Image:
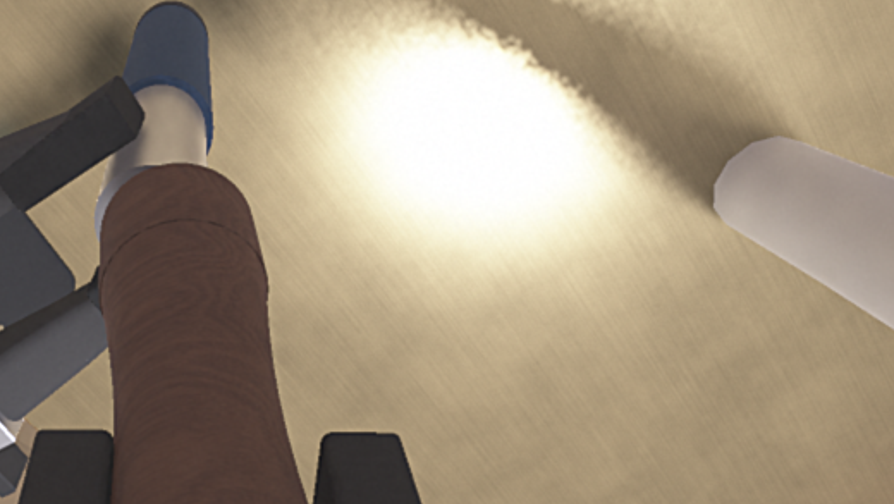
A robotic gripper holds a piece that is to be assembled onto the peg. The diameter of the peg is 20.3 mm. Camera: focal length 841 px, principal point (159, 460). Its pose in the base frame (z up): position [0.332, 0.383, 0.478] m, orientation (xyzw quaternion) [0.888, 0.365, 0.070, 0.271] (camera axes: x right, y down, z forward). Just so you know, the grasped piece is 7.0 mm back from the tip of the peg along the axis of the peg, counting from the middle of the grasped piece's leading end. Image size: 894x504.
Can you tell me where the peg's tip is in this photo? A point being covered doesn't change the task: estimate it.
(151, 223)

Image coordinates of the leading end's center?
(177, 236)

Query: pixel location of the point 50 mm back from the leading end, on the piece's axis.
(199, 432)

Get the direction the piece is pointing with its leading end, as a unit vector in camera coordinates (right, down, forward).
[-0.04, -0.69, 0.72]

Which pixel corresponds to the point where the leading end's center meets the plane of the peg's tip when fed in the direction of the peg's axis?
(177, 220)

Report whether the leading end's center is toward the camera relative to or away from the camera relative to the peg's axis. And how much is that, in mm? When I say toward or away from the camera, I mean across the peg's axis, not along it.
toward, 1 mm

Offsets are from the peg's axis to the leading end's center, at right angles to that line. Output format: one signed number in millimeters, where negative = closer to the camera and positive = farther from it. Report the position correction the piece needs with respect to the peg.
1

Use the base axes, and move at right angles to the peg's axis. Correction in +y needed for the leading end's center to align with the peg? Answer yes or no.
no

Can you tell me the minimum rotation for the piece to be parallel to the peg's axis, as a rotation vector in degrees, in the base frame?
[-2, -8, 0]

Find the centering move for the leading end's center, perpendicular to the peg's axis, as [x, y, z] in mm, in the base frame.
[-3.1, -3.5, 0.2]

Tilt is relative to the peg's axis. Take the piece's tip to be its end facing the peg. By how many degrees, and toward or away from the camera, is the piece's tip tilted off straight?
6 degrees, toward the camera.

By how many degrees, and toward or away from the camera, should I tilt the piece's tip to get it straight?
6 degrees, away from the camera.

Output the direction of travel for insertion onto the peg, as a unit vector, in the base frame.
[-0.09, 0.03, -1.00]
